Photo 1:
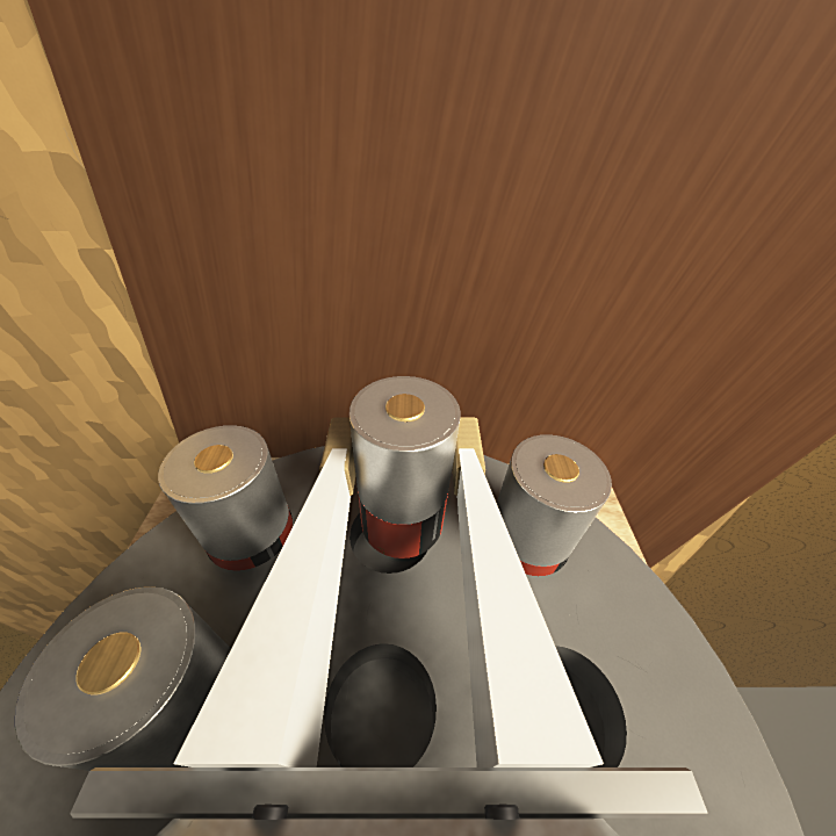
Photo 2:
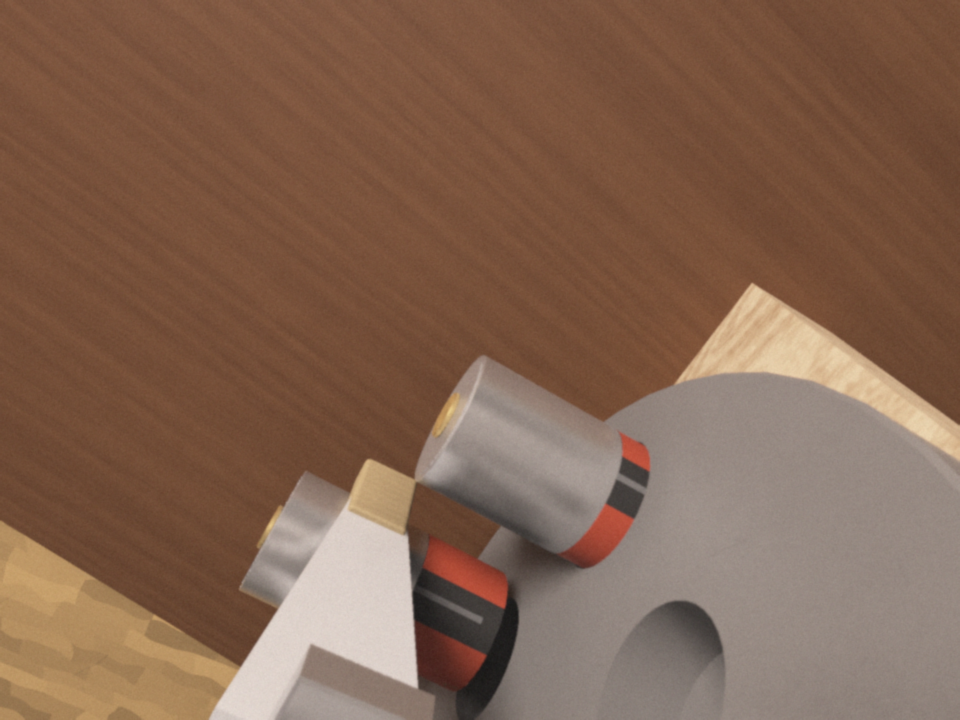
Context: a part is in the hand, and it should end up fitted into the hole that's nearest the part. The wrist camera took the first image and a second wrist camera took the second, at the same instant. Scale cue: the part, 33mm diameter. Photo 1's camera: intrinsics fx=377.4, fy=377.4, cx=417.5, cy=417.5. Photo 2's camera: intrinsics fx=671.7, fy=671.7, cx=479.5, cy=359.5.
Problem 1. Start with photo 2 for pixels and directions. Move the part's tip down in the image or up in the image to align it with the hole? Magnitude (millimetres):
Down, 5.3 mm
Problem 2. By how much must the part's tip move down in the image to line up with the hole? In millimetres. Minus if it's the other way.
5.3
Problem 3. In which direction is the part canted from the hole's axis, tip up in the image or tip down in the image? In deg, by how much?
0°
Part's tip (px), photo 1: [402, 520]
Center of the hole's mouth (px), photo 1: [390, 533]
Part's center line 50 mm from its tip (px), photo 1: [404, 434]
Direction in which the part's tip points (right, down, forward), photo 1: [-0.04, 0.73, 0.69]
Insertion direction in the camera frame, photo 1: [-0.04, 0.73, 0.69]
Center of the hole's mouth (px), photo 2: [486, 657]
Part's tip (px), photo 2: [477, 629]
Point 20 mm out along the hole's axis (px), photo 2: [421, 625]
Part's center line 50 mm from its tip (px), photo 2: [311, 547]
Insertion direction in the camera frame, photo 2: [0.86, 0.49, 0.15]
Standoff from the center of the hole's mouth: 5.8 mm
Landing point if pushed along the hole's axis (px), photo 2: [495, 638]
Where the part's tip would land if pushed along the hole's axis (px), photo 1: [402, 527]
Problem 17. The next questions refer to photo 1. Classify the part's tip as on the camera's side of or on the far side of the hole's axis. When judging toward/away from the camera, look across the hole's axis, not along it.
Far side
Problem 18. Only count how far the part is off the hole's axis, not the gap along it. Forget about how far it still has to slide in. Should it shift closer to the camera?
Yes
